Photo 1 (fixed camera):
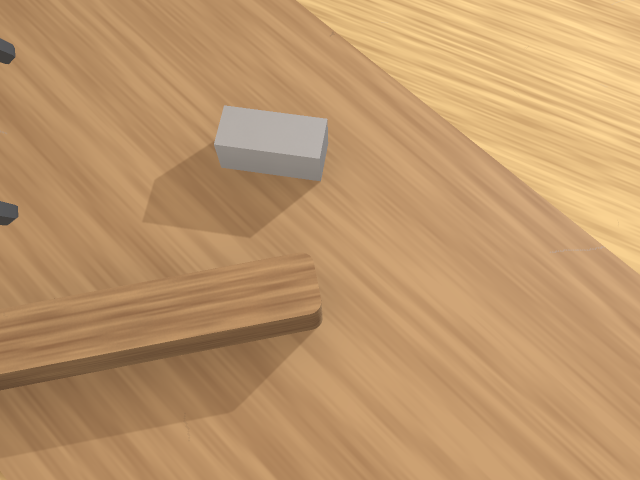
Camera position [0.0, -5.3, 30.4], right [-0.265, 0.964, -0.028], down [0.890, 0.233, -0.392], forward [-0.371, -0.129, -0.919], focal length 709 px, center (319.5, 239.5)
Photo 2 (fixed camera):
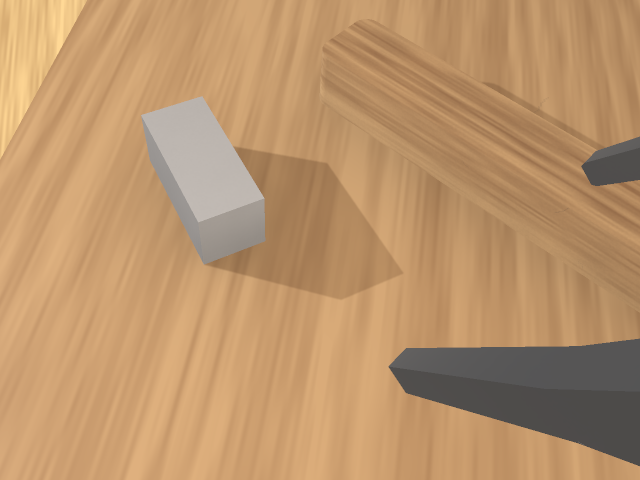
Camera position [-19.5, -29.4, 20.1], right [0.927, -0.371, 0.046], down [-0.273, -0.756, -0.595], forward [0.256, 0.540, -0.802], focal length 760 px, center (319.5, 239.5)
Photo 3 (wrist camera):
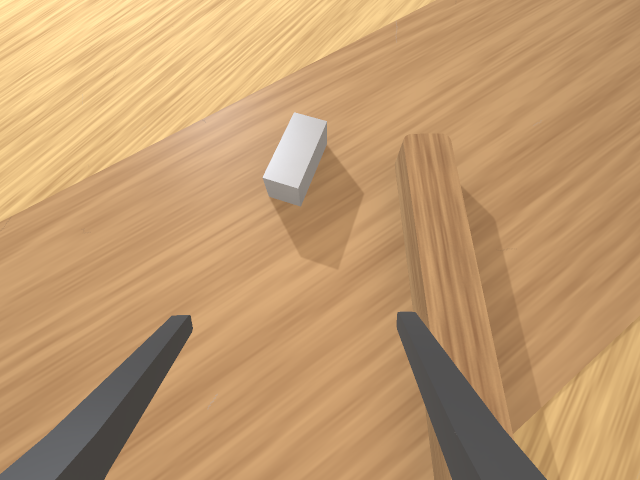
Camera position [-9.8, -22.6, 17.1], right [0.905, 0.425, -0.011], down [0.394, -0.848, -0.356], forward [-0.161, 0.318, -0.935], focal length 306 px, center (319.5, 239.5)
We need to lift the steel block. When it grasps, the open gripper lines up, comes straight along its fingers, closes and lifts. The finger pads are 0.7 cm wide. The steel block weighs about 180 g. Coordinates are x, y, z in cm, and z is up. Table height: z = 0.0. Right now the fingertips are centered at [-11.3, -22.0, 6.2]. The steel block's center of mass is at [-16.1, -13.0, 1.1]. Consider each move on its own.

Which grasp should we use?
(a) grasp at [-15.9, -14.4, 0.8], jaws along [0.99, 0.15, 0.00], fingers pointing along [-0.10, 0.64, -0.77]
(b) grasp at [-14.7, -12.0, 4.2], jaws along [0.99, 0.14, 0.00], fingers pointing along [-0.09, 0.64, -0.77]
(a)

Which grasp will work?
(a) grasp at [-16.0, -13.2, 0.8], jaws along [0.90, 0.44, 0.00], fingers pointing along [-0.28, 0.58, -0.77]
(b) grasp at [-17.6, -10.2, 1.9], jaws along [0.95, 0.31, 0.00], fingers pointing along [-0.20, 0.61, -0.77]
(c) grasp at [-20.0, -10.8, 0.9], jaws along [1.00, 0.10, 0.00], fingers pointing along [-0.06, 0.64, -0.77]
(a)

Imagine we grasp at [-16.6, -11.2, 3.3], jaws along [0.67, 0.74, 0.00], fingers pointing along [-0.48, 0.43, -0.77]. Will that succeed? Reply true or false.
false
